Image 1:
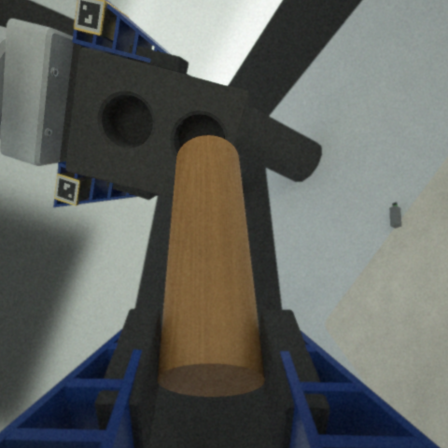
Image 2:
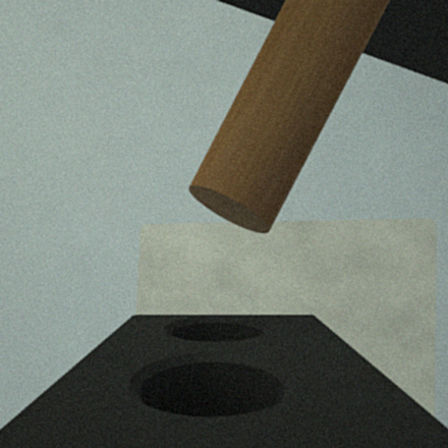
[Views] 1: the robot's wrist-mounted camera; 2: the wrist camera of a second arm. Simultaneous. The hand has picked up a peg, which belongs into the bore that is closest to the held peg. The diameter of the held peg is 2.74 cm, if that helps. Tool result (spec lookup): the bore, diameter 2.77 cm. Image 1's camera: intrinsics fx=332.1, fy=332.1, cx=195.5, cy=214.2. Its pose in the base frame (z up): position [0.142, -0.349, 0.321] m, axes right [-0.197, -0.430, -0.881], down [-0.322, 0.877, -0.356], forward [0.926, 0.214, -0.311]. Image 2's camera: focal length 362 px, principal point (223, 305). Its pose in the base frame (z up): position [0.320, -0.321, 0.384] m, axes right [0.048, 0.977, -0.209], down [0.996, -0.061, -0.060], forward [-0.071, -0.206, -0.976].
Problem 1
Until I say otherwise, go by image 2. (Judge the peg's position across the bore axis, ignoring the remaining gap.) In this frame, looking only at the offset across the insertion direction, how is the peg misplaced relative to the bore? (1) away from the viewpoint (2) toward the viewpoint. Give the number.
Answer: 1
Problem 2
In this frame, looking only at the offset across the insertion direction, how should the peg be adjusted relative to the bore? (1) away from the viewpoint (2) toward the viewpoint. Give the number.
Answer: 2
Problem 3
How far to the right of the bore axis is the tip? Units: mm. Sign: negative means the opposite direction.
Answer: 3.9
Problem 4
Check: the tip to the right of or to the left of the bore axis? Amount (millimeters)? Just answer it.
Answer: 3.9 mm right
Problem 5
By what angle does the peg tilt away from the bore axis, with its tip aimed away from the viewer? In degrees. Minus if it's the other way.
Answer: -10
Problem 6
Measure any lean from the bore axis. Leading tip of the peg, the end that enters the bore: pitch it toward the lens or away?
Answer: Away
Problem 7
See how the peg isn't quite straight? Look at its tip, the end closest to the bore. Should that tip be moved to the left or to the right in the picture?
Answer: Right
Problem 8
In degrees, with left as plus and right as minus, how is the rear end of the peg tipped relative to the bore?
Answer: -28°
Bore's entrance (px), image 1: (199, 141)
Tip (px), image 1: (207, 162)
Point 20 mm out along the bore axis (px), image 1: (197, 145)
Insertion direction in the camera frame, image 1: [0.06, -0.31, 0.95]
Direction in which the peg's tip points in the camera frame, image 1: [0.01, -0.74, 0.68]
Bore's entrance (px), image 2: (216, 327)
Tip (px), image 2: (229, 210)
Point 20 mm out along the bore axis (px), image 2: (215, 260)
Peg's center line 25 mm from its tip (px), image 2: (267, 137)
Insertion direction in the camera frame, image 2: [0.00, 0.98, 0.18]
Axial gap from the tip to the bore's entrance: 34.4 mm
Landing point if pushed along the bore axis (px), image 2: (228, 322)
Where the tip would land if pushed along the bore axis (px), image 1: (209, 151)
